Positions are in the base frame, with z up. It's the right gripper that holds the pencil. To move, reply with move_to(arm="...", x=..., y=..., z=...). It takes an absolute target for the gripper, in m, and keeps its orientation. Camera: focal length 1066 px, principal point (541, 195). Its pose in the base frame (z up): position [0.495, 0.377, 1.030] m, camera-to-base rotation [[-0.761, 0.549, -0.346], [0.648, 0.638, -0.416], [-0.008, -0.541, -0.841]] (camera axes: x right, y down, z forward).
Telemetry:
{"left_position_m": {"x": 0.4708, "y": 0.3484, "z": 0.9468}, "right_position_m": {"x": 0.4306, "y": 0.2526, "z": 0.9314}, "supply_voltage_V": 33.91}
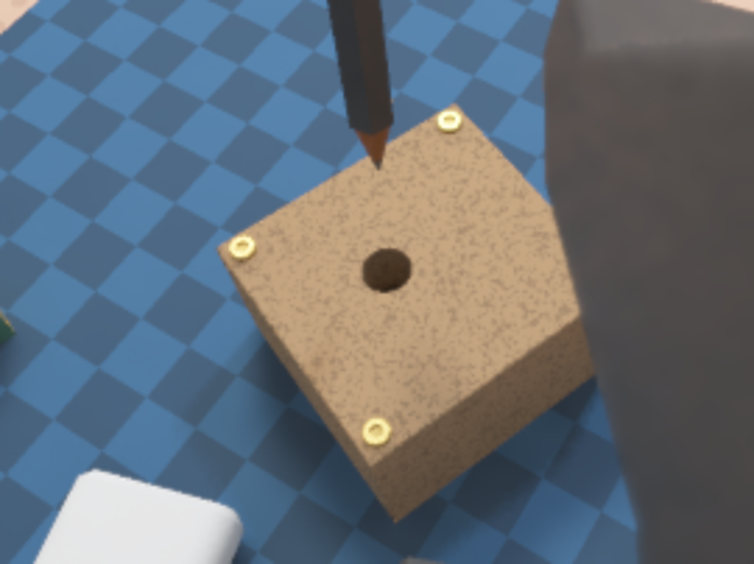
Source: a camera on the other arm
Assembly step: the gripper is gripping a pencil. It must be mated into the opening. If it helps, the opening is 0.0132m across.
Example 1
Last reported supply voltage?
33.91 V
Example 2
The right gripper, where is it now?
{"x": 0.4306, "y": 0.2526, "z": 0.9314}
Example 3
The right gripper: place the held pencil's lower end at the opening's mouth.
move_to(arm="right", x=0.4363, y=0.2554, z=0.8934)
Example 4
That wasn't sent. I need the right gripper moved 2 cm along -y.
move_to(arm="right", x=0.4306, y=0.2326, z=0.9314)
